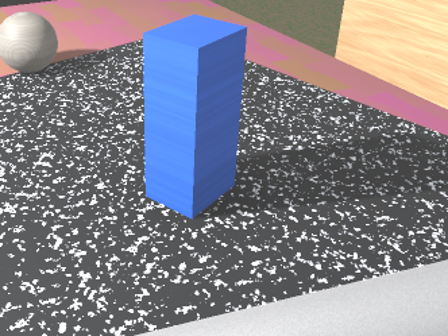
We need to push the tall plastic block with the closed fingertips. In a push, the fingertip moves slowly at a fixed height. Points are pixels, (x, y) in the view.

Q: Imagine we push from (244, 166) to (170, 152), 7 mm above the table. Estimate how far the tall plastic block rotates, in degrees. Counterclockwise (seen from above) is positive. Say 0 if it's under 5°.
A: 59
